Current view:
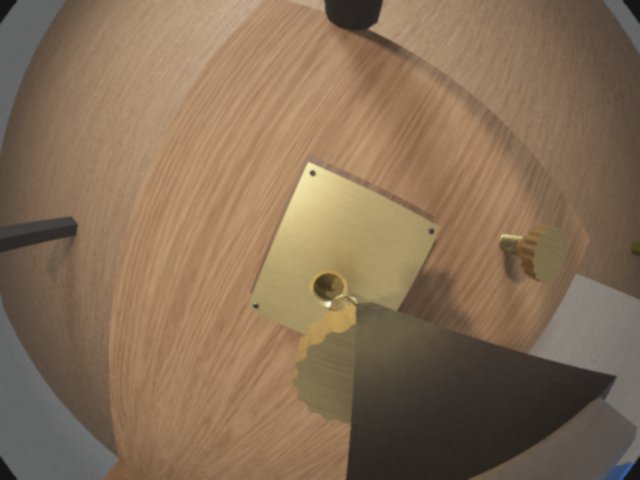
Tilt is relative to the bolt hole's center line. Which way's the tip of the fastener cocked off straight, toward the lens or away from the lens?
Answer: Away

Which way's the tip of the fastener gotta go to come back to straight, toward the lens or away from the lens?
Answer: Toward

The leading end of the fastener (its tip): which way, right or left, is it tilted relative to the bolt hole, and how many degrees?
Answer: Left, 3°

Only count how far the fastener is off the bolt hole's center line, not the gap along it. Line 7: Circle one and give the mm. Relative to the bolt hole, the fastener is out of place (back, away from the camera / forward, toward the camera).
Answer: Back, away from the camera, 7 mm

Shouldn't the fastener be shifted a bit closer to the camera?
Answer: Yes

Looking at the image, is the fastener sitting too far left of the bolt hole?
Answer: No
